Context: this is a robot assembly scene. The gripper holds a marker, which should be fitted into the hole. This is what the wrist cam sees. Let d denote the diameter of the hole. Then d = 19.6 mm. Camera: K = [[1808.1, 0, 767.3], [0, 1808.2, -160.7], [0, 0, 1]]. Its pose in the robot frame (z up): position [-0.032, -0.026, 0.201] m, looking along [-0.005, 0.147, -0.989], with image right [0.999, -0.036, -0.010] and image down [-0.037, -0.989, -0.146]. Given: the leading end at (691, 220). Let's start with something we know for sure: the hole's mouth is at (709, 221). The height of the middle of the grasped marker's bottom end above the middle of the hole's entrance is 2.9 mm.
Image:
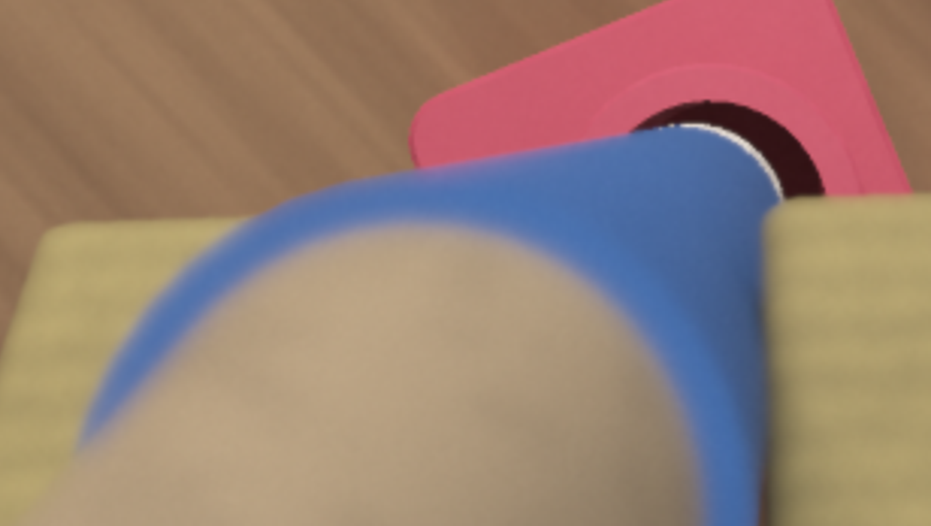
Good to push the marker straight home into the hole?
Yes. It's lined up and straight, so guide it straight in.

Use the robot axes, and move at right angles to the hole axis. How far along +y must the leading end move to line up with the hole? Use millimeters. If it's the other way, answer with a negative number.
-0.4

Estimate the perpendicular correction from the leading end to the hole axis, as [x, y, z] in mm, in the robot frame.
[1.3, -0.4, 0.0]

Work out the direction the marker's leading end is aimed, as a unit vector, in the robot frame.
[0.01, 0.00, -1.00]

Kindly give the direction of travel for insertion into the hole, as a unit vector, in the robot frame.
[0.00, 0.00, -1.00]

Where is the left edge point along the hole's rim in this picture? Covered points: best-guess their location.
(589, 221)

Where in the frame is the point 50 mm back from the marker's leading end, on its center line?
(635, 280)

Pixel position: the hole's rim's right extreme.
(829, 221)

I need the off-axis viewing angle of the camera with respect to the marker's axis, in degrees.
5°

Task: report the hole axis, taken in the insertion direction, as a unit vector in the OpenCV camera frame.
[0.01, 0.15, 0.99]

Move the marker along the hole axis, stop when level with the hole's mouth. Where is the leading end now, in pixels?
(693, 217)

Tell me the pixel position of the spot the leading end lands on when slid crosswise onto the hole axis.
(707, 224)
